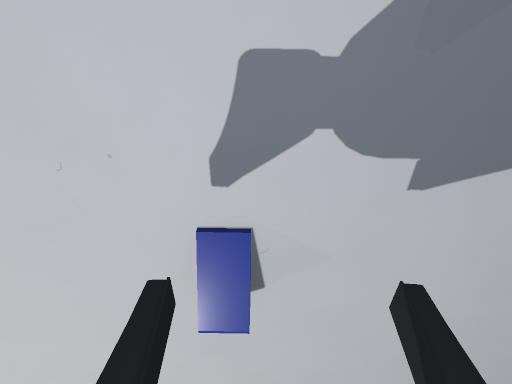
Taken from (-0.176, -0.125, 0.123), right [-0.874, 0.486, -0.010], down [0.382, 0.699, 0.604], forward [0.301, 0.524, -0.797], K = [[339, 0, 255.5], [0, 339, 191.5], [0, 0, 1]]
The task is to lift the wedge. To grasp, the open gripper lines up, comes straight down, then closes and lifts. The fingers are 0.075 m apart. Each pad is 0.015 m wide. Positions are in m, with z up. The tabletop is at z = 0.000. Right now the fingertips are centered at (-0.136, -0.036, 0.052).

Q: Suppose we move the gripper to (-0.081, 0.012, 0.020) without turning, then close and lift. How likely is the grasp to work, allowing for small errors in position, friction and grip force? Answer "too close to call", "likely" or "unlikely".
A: likely

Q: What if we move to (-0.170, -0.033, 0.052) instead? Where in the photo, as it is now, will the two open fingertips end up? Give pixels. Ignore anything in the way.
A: (265, 264) and (503, 269)

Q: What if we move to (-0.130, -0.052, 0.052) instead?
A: (128, 269) and (362, 273)
